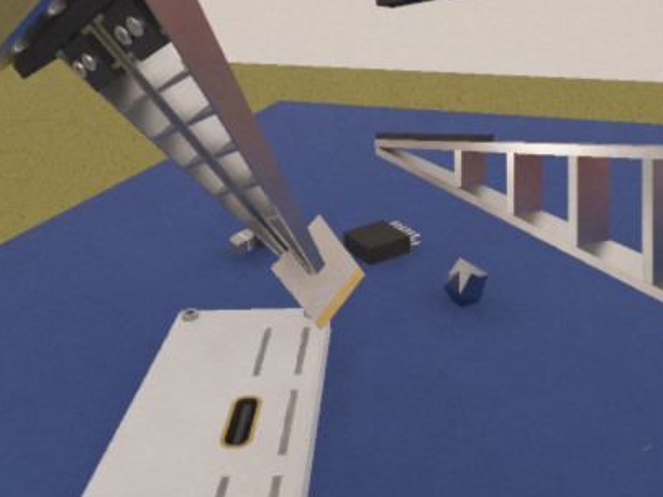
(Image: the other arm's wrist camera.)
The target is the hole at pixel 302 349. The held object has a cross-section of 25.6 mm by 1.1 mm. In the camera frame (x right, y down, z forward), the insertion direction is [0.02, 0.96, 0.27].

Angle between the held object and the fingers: 0.0°
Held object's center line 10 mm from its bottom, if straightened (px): [342, 274]
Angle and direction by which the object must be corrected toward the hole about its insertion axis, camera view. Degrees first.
39.6° counterclockwise
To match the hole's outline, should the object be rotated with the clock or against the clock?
against
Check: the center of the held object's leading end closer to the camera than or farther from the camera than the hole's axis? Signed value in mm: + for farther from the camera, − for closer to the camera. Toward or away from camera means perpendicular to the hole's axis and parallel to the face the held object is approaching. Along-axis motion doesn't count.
12
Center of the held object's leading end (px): [343, 301]
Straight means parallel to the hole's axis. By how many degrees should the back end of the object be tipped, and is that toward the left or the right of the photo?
31.9°, toward the right.
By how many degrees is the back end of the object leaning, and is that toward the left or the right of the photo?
31.9°, toward the left.
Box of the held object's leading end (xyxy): [320, 274, 364, 329]
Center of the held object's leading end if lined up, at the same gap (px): [300, 323]
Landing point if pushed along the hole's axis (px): [344, 325]
